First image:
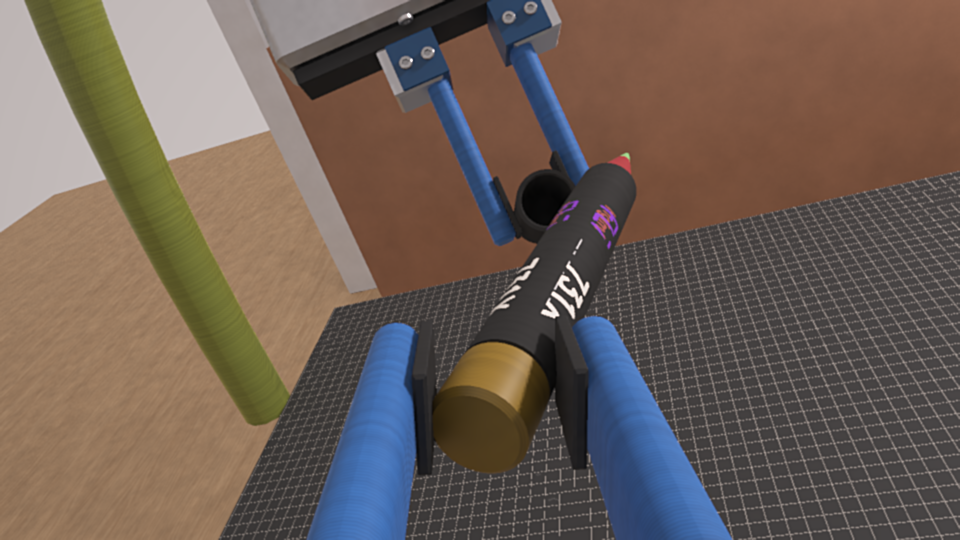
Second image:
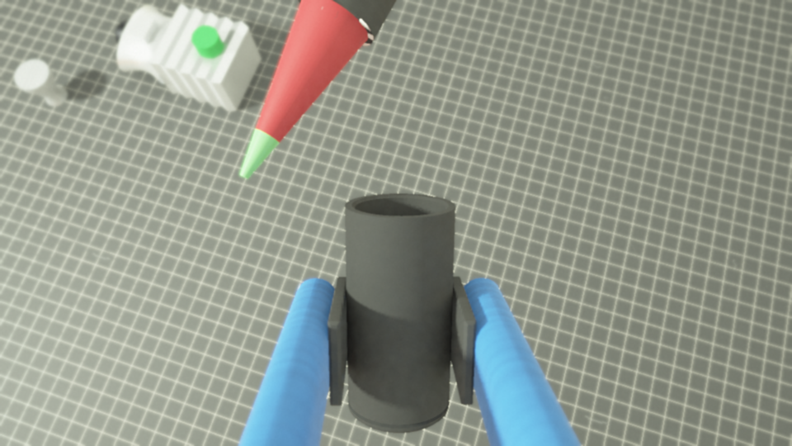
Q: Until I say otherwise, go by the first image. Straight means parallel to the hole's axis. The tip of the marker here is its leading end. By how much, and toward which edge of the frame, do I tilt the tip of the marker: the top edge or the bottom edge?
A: 28° toward the bottom edge
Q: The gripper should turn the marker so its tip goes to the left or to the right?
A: So the tip goes to the left.
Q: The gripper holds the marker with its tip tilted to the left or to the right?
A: The tip is tilted to the right.
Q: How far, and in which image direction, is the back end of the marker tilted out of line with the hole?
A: 18° to the left
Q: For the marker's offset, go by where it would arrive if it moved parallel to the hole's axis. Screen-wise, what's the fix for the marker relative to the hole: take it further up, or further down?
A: Take it further down on the screen.
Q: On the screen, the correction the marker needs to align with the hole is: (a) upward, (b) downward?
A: (b) downward
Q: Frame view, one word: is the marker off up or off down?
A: up
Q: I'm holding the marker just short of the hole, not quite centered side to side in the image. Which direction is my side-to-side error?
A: Rightward.
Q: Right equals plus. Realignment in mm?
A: -23.7 mm
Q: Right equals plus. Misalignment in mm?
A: 23.7 mm
